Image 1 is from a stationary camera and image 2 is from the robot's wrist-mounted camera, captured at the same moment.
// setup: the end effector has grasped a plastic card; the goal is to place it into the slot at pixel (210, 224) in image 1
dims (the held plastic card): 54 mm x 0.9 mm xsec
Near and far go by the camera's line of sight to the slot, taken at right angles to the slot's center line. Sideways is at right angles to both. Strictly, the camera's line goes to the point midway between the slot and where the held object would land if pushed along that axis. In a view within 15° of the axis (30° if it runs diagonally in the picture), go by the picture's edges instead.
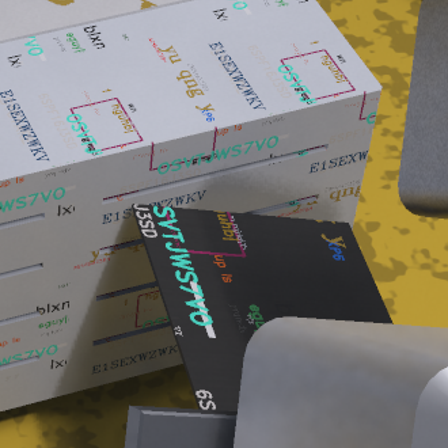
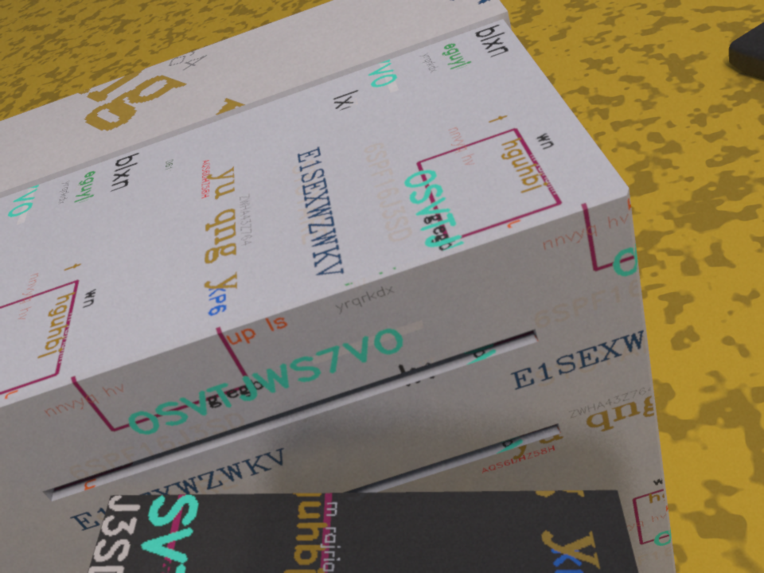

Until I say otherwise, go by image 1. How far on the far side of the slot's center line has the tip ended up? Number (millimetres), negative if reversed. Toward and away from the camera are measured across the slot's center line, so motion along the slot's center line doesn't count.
-3.4

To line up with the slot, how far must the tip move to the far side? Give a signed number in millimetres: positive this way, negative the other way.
3.4

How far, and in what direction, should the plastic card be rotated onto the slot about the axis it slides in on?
16 degrees counterclockwise

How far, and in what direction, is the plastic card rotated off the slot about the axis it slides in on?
16 degrees clockwise

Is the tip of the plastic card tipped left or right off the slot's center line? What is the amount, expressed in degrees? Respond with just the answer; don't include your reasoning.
right, 8°

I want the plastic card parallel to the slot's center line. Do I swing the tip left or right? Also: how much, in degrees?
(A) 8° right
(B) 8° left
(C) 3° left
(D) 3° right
B
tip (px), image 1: (241, 214)
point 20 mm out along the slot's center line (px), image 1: (246, 282)
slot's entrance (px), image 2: (334, 500)
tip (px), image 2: (363, 493)
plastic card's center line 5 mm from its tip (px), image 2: (362, 535)
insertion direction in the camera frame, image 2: [-0.15, -0.61, 0.77]
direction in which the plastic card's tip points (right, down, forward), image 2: [0.00, -0.66, 0.76]
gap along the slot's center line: 5.3 mm
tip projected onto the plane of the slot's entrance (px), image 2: (356, 455)
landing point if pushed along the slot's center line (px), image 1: (232, 199)
